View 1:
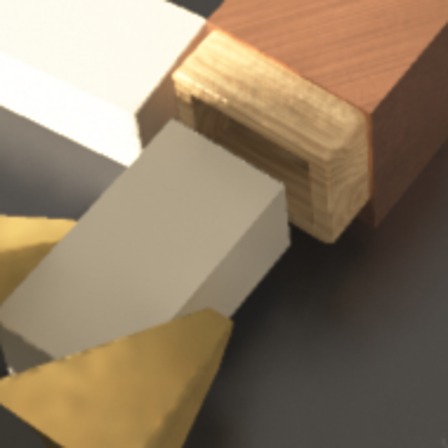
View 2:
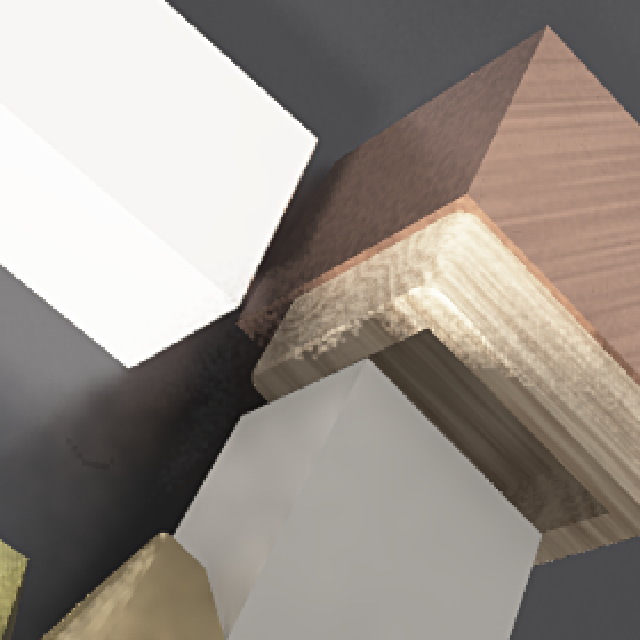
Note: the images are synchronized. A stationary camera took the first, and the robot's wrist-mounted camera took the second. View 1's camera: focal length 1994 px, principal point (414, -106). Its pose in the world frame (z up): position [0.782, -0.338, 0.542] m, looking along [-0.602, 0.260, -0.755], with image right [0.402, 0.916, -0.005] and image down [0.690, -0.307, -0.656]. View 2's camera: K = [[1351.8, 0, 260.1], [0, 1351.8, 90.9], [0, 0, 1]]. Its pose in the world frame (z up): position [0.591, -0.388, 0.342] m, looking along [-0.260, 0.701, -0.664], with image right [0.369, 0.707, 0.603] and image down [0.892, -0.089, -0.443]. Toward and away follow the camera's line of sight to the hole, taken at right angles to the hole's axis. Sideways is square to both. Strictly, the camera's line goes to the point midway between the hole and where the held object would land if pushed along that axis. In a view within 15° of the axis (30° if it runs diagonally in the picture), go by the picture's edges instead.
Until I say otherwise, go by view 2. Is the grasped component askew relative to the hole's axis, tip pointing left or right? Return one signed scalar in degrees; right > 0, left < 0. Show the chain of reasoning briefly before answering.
Tip at (388, 470)
10 mm back along its center line: (351, 553)
If it were straight, that would be at (351, 553)
The difference has a component of 0.0 px left
At about 11.19 px/mm, that's 0.0 / 11.19 = 0.0 mm
Its tail end leans asin(0.0 / 10) = 0° that way
Final answer: 0
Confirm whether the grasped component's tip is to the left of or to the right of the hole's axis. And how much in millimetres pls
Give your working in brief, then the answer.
Tip at (388, 470), hole at (444, 450)
Gap along the axis ≈ 3.2 mm
Pushed straight in, it lands at (398, 446)
Its miss has a component of 43.9 px left
Scale that way ≈ 10.5 px/mm
Offset = 43.9 / 10.5 = 4.2 mm
Final answer: 4.2 mm left
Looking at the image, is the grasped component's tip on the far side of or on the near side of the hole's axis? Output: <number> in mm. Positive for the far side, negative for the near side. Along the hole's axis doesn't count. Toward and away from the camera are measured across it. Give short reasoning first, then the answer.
View 2: tip at (388, 470), hole at (444, 450)
View 1: tip at (232, 180), hole at (252, 160)
Let g be the gap along the axis, d the offset away from view 2's camera, and s the offset to the right in view 2
s ≈ -4.2 mm
In view 2 it looks 4.0 mm out along the axis: 0.79 g + 0.61 d + 0.01 s = 4.0
In view 1 it looks -0.4 mm across the axis (right is positive): 0.82 d + 0.57 s = -0.4
Solving: g = 3.2 mm, d = 2.4 mm
Final answer: +2.4
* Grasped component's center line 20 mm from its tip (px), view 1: (160, 263)
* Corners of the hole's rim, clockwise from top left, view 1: (190, 93), (309, 162), (314, 226), (200, 158)
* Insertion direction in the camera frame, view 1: [0.56, -0.63, 0.54]
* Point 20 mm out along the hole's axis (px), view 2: (373, 624)
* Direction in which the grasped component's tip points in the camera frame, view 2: [0.40, -0.55, 0.73]
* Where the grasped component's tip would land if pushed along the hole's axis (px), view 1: (243, 167)
